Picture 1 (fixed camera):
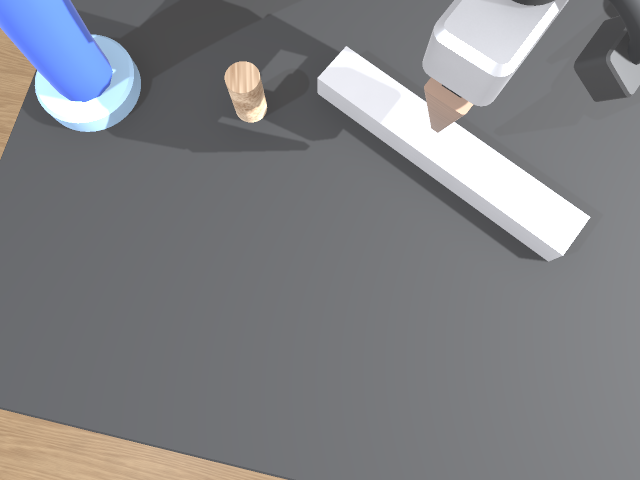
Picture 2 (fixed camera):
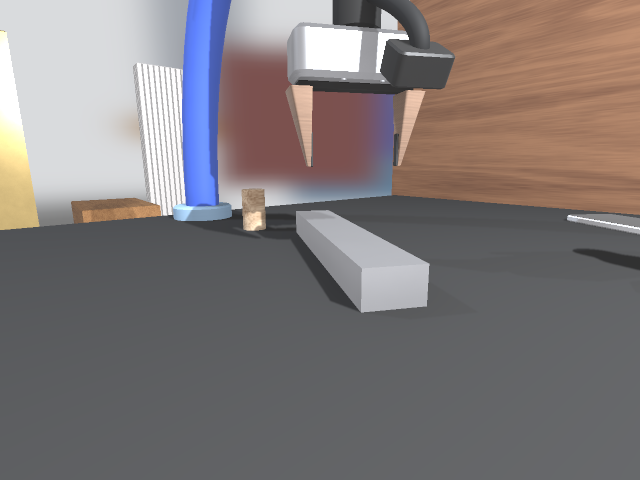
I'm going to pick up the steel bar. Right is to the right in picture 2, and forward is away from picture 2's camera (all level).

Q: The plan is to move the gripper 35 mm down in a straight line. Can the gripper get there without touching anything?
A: Yes.
